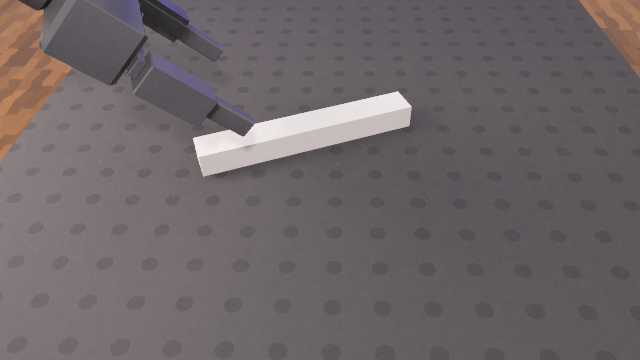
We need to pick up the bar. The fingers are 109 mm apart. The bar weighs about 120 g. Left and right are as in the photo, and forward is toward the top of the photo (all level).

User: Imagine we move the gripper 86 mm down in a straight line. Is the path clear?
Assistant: No
